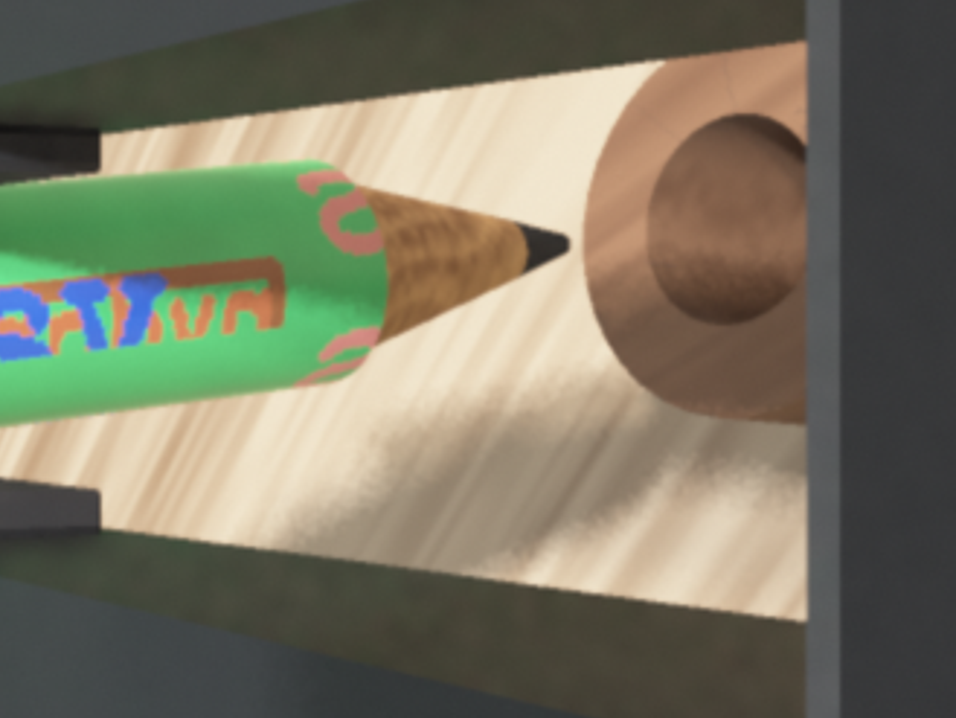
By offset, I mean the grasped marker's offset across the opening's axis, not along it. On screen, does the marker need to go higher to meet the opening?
Yes

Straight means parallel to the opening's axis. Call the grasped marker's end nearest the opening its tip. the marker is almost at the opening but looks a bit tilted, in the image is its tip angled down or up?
its tip is angled up.

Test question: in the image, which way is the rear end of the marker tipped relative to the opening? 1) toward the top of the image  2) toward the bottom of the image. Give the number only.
2

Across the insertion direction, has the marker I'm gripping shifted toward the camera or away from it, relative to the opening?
It has shifted toward the camera.
